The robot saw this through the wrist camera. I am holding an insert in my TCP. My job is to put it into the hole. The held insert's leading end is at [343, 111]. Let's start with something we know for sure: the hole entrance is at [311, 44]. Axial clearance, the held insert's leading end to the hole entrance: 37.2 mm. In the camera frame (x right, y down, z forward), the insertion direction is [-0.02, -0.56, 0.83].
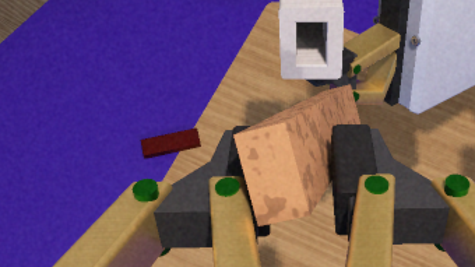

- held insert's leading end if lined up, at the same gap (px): [313, 97]
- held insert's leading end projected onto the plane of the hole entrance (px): [336, 57]

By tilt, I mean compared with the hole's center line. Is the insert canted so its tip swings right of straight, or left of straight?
Right

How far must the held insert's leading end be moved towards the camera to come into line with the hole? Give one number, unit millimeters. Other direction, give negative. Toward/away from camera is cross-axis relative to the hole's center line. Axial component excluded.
6.6

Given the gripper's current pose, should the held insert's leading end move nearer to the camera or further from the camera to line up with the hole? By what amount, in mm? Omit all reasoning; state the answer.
6.6 mm nearer

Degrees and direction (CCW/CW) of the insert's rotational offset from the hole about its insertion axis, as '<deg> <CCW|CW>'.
17 CCW

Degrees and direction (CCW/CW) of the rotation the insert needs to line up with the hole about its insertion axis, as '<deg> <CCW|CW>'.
17 CW
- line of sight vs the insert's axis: 10 degrees

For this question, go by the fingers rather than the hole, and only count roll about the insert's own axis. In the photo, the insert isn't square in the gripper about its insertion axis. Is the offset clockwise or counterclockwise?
Counterclockwise

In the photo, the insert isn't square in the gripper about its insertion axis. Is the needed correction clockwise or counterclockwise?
Clockwise

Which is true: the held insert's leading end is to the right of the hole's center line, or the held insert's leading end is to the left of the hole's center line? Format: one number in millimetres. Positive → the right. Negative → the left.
9.5
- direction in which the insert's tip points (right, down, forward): [0.18, -0.10, 0.98]

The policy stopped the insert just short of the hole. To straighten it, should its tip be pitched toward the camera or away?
Its tip should be pitched toward the camera.

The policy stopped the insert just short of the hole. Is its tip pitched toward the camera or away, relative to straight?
Its tip is pitched away from the camera.
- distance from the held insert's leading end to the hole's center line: 11.6 mm
